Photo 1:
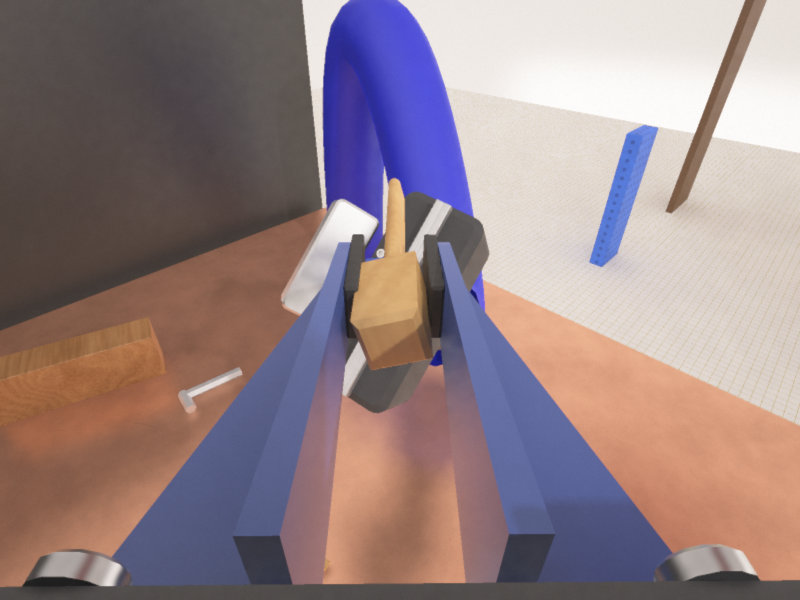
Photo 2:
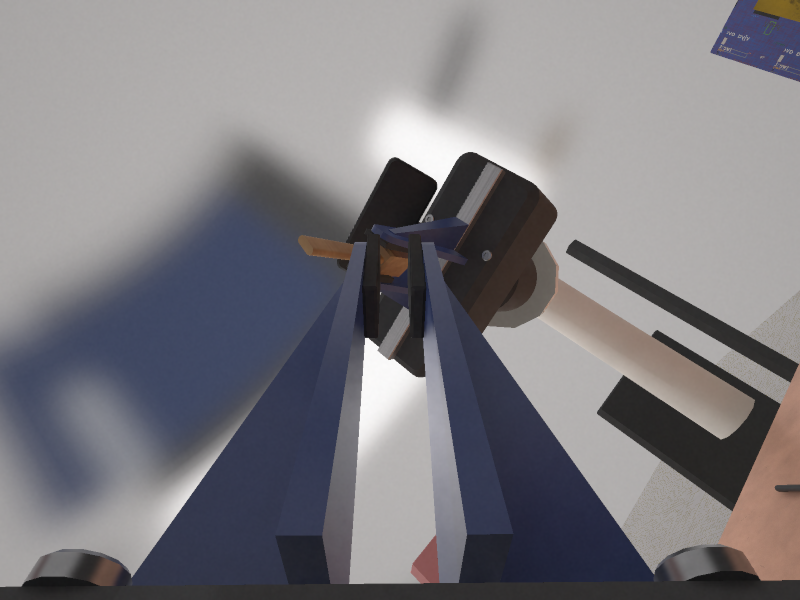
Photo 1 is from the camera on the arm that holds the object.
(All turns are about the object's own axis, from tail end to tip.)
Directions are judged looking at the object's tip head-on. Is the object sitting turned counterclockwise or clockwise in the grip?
Clockwise
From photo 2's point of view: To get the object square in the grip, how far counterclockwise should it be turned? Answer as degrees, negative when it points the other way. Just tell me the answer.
15
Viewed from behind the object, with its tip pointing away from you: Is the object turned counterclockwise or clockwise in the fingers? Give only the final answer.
Counterclockwise
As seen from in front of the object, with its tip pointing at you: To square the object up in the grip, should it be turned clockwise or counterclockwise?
Counterclockwise
